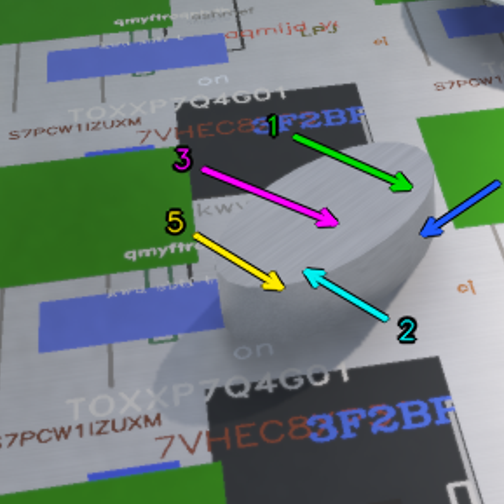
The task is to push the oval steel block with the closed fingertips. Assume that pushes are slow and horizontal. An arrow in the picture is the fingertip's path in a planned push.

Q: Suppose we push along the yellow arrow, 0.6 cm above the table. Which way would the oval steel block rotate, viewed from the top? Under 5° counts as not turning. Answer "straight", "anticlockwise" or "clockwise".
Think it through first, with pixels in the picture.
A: The push goes from (196, 235) to (280, 287).
In the picture, it goes mostly right.
The center of mass is at (330, 237). Projected to the push's height, it's at (331, 252).
The push's line passes below the center of mass.
Pushing right, below the center of mass, turns it counterclockwise.
Answer: anticlockwise
